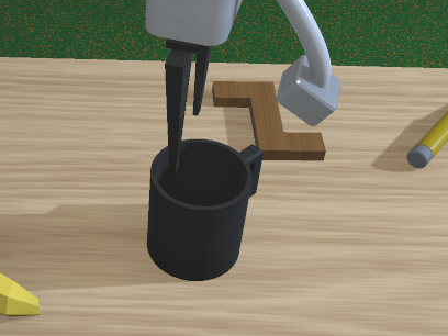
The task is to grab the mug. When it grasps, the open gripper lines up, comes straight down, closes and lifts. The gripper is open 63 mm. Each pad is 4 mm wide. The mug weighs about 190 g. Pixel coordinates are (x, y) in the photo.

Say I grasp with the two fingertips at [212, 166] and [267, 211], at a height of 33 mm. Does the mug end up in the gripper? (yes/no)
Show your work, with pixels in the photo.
Way in: clear.
The fingers overlap it by 35 mm from their tips.
Width at the pads: 11 mm
Once gripped, the pads press on it head-on.
Weight: about 190 g
Center of mass: [202, 211], 42 mm horizontally from the middle of where it's gripped
The pads can hold that.
Answer: yes
